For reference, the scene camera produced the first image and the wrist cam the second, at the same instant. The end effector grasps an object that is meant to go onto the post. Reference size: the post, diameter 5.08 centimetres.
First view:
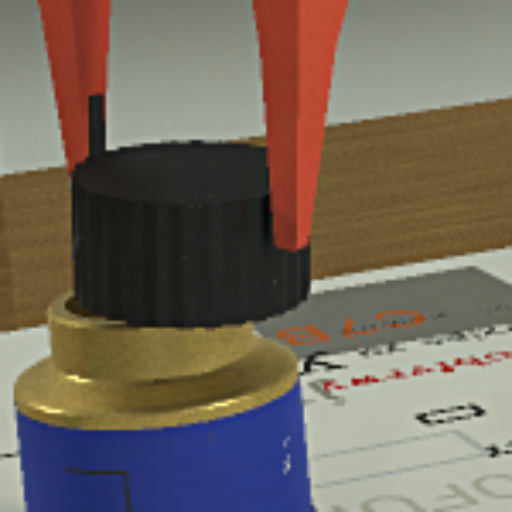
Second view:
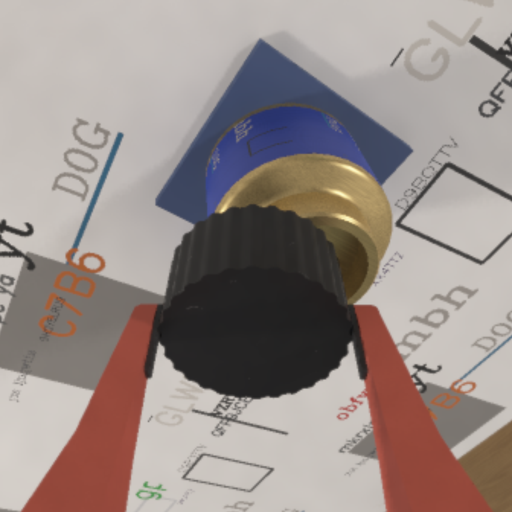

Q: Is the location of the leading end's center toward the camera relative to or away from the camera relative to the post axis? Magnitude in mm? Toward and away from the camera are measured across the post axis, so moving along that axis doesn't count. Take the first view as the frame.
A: toward, 18 mm

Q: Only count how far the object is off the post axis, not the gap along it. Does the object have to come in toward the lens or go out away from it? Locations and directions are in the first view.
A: out

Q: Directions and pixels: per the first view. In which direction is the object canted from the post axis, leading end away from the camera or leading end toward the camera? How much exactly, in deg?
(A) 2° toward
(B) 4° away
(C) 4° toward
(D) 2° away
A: B

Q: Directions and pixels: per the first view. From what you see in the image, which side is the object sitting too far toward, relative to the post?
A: The right

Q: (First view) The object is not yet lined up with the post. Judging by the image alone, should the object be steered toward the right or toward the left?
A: Toward the left

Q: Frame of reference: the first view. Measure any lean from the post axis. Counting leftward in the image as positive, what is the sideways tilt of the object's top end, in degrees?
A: -4°

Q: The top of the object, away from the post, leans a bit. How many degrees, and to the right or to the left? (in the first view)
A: 4° to the right

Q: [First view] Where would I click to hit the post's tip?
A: (147, 297)

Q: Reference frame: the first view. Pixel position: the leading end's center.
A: (191, 290)

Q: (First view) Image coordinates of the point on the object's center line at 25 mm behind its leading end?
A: (190, 190)

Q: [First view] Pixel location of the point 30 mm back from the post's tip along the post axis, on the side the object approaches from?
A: (136, 179)

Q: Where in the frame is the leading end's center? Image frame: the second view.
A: (254, 275)

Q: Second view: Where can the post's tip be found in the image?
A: (310, 273)

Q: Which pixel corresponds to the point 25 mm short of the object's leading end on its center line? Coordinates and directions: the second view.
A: (254, 328)

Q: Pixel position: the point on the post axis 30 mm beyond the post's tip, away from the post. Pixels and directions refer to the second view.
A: (329, 334)

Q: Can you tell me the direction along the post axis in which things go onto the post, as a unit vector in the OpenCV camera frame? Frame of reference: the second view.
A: [-0.07, -0.63, 0.77]

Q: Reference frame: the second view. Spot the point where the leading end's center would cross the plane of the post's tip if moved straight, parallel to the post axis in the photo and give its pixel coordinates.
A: (253, 266)

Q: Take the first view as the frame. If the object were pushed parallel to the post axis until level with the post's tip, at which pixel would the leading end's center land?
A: (193, 311)

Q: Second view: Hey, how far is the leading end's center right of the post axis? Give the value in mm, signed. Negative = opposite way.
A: -19

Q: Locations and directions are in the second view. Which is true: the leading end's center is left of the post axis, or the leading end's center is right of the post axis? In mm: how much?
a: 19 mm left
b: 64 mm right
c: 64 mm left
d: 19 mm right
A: a

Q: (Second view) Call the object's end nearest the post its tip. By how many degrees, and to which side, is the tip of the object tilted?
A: 6° to the right
